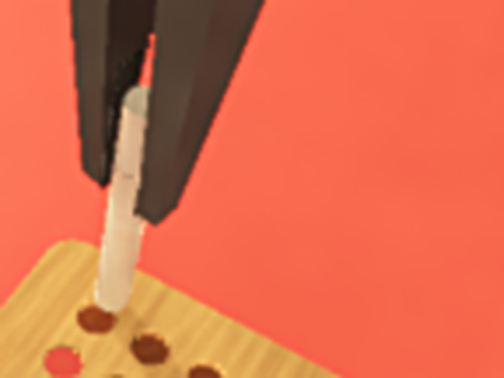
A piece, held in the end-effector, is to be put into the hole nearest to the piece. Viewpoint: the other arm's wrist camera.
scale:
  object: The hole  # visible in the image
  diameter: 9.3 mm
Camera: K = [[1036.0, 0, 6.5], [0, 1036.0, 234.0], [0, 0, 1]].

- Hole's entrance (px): (96, 318)
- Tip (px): (111, 298)
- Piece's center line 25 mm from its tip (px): (122, 240)
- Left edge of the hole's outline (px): (77, 314)
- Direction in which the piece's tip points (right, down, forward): [-0.01, 0.57, 0.82]
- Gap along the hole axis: 3.0 mm
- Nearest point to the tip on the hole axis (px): (97, 311)
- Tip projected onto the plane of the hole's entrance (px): (110, 305)

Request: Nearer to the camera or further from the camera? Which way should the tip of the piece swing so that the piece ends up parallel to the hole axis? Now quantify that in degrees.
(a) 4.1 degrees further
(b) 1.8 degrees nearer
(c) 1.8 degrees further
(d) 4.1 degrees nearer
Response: d

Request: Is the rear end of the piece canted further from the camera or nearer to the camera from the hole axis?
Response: Nearer

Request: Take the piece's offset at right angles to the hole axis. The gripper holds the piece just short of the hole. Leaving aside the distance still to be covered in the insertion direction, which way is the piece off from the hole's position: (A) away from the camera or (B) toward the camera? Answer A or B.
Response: A

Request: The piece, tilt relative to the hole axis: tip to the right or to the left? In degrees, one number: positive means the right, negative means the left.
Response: 1.2
